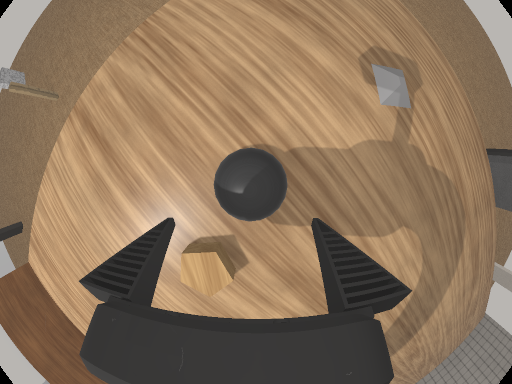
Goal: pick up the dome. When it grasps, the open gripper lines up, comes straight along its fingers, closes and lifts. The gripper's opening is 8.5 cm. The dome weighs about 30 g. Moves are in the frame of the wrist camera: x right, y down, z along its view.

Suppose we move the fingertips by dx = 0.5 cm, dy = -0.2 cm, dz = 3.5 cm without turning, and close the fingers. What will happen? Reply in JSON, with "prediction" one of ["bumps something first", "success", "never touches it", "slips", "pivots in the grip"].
{"prediction": "slips"}

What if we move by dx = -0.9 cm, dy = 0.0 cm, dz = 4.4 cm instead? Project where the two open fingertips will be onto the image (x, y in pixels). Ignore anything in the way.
(185, 213) and (285, 214)

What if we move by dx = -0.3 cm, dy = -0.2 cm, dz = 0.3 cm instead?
(172, 217) and (306, 218)

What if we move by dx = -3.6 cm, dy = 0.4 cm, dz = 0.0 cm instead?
(130, 224) and (252, 230)

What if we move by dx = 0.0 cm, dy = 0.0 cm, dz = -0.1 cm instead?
(173, 221) and (312, 222)
